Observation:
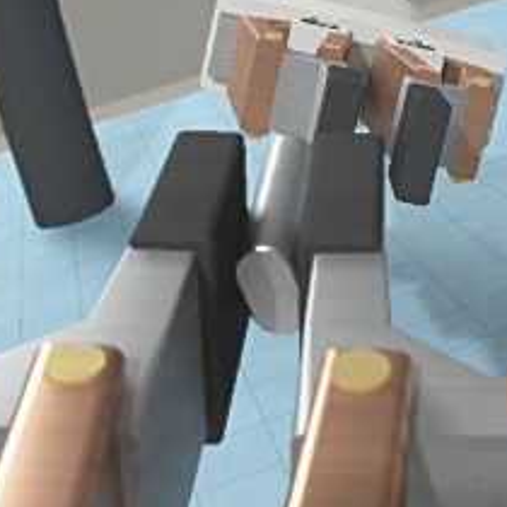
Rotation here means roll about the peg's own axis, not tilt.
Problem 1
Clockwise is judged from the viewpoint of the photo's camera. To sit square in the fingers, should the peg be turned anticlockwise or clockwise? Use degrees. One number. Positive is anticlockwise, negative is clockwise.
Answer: -20
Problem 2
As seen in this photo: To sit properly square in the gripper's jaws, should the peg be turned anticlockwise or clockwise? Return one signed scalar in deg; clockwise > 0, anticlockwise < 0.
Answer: 20
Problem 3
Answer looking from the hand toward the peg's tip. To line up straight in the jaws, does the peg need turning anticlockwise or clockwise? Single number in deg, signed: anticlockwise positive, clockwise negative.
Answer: -20
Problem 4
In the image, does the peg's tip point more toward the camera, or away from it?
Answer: away
